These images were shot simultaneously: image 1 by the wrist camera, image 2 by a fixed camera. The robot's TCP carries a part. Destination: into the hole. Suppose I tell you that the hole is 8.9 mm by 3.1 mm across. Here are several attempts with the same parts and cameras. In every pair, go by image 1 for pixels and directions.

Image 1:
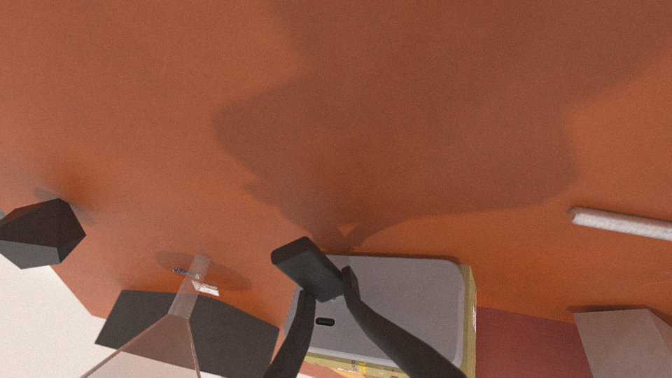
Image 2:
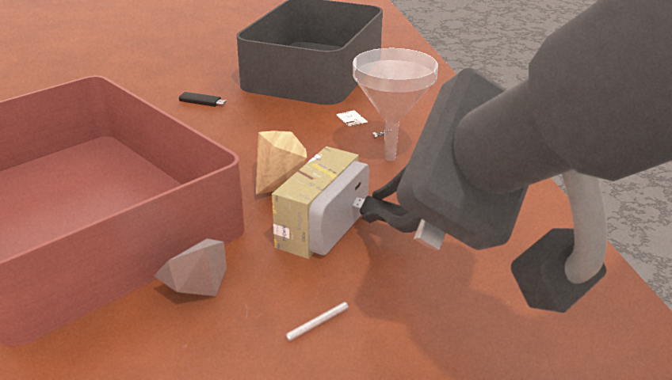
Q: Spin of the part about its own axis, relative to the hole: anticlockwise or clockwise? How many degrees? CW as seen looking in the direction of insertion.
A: 29° anticlockwise
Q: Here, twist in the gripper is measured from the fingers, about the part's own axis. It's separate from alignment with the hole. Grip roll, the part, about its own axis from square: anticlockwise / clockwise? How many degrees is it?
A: 4° clockwise
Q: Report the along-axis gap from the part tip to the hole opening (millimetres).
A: 0

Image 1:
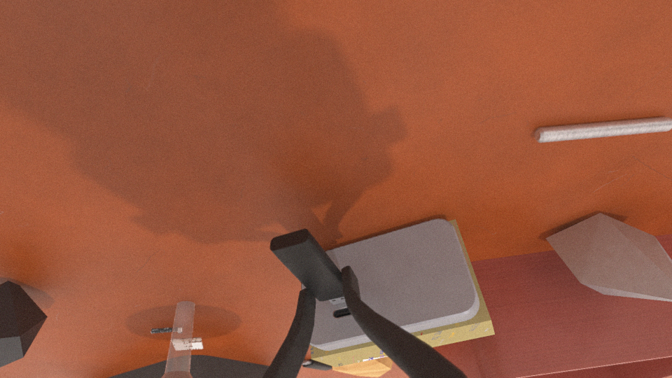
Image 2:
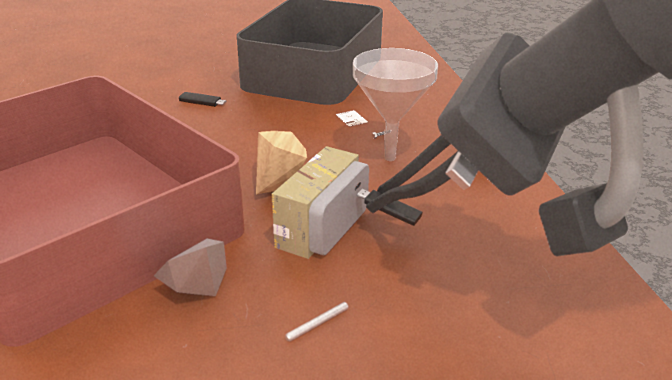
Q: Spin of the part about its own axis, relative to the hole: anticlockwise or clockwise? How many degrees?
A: 1° clockwise
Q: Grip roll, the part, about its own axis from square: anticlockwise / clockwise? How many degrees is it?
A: 15° clockwise
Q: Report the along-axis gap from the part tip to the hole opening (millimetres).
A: 2

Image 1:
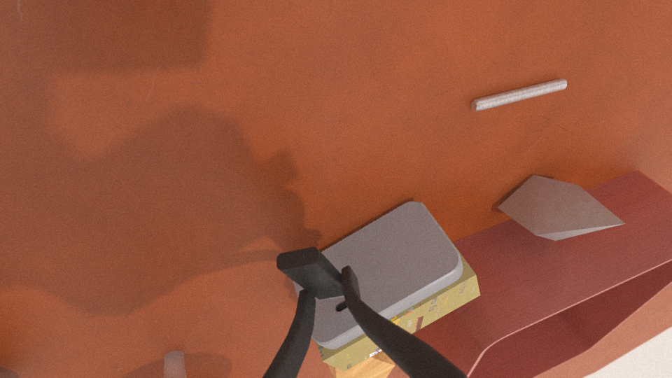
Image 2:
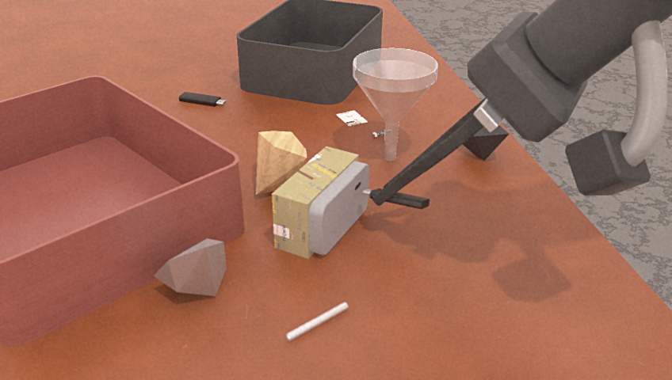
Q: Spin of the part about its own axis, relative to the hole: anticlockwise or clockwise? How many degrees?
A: 19° clockwise
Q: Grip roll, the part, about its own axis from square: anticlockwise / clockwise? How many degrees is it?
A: 17° clockwise
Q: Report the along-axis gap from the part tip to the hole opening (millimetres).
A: 6

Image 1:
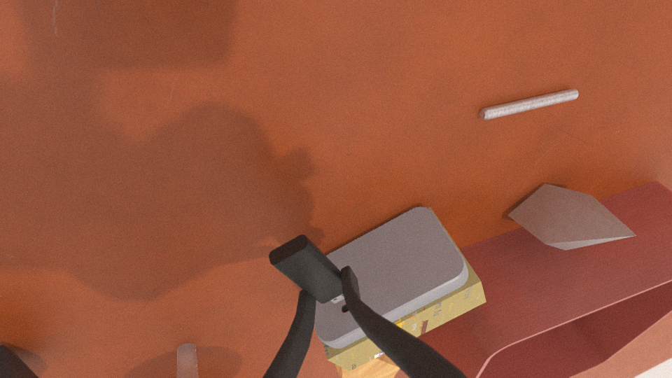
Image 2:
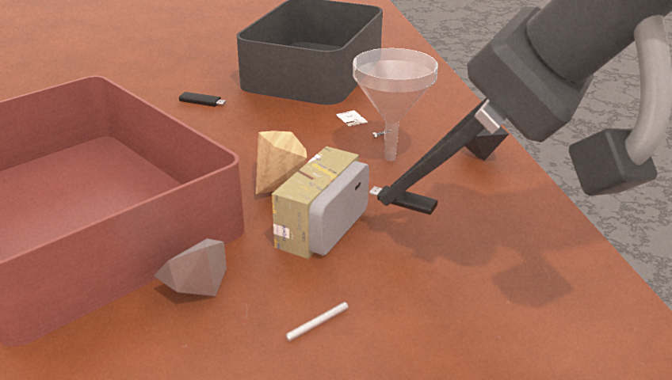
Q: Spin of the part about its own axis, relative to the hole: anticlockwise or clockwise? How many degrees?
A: 0°
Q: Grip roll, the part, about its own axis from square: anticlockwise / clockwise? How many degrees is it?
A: 0°
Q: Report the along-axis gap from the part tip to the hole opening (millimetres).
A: 11

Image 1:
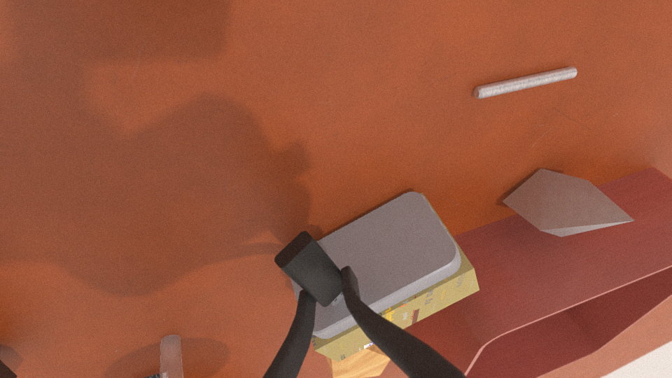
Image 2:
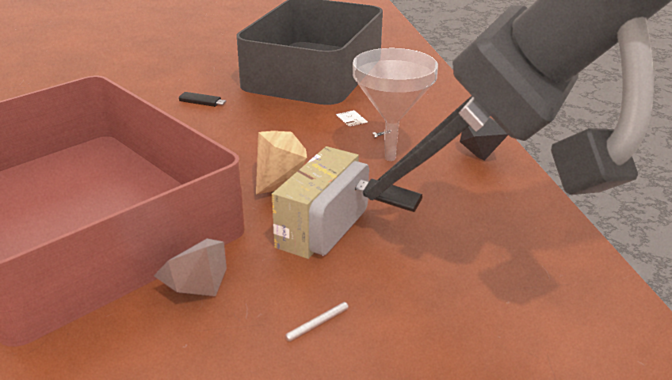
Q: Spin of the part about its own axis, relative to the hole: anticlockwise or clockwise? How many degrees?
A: 21° anticlockwise
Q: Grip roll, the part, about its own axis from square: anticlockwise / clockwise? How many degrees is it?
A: 21° anticlockwise
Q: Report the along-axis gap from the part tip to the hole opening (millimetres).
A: 0
